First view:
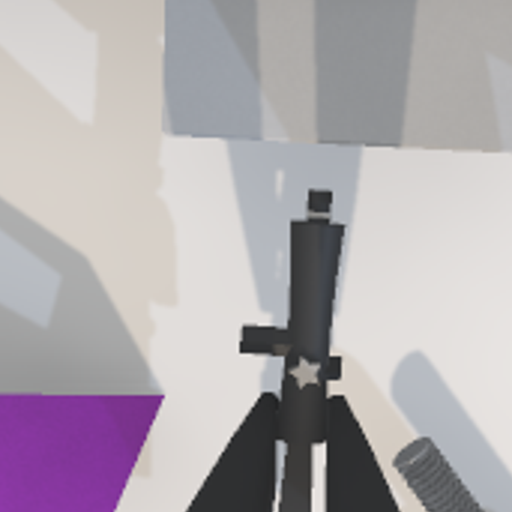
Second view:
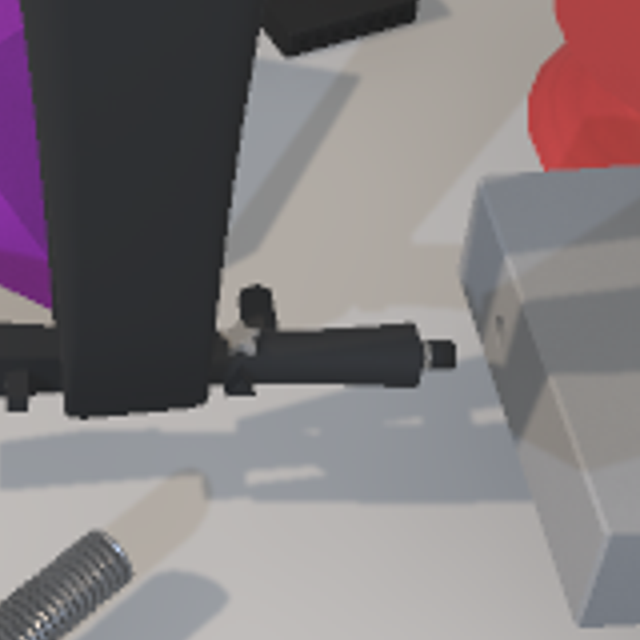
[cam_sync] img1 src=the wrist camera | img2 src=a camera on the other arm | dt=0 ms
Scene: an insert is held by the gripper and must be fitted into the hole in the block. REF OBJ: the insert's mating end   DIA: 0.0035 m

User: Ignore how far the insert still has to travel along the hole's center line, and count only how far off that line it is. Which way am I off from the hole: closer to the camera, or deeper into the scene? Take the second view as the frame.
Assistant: Closer to the camera.
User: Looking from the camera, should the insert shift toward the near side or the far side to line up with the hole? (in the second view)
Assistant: Far side
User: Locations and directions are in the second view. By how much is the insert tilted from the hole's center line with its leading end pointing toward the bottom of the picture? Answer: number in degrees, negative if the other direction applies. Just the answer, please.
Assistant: 3
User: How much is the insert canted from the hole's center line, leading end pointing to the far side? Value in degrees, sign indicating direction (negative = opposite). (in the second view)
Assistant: 1
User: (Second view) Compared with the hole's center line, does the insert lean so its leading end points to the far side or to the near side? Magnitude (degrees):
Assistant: far side, 1°
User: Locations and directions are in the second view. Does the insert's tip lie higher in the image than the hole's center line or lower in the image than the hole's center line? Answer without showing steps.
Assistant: lower
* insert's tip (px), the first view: [320, 190]
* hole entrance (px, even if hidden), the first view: [294, 139]
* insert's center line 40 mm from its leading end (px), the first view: [299, 454]
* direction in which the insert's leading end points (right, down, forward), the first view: [0.08, -0.99, -0.11]
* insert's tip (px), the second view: [452, 355]
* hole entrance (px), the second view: [500, 331]
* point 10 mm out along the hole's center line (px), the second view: [420, 336]
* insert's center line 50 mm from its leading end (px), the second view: [45, 359]
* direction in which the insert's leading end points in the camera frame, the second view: [1.00, -0.01, 0.01]
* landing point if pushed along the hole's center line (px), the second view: [510, 351]
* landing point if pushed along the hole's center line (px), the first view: [323, 141]
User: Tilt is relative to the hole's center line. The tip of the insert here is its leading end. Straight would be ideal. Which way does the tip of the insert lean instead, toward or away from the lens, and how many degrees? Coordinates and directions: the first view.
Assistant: Away from the lens, 3°
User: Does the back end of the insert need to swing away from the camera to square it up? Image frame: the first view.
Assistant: Yes
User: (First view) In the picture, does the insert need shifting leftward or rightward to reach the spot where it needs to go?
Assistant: It needs shifting leftward.
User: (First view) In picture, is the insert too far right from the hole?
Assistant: Yes
